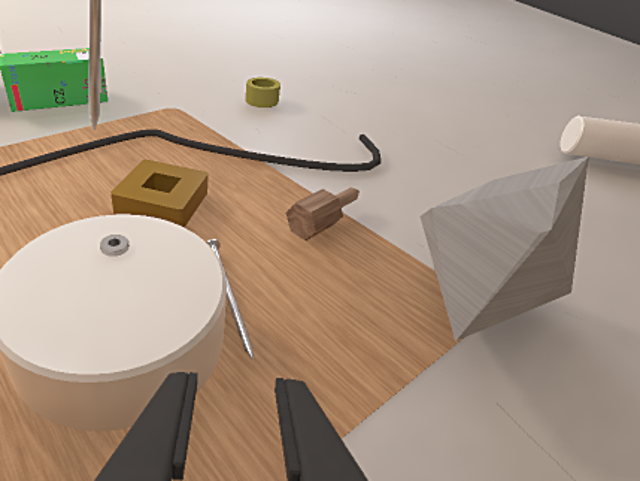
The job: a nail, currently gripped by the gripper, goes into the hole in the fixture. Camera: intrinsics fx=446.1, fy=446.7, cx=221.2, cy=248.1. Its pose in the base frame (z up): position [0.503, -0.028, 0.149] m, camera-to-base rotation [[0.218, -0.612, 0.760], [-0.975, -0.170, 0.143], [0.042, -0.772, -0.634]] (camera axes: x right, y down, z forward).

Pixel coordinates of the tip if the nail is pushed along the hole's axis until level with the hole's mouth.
(111, 245)

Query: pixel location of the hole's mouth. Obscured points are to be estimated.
(114, 242)

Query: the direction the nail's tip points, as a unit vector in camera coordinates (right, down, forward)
[-0.12, 0.92, 0.37]

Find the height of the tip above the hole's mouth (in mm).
51

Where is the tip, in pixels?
(94, 130)

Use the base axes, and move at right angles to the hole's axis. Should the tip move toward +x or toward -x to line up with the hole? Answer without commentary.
+x

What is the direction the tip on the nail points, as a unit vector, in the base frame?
[-0.31, 0.01, -0.95]

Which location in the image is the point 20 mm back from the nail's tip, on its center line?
(94, 67)

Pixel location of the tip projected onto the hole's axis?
(98, 128)

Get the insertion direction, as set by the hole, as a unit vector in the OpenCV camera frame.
[-0.04, 0.77, 0.63]

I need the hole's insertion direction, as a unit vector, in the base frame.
[0.00, 0.00, -1.00]

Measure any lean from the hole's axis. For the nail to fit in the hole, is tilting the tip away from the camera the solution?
Yes

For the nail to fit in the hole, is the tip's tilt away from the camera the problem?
No

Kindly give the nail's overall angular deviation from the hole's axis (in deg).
18
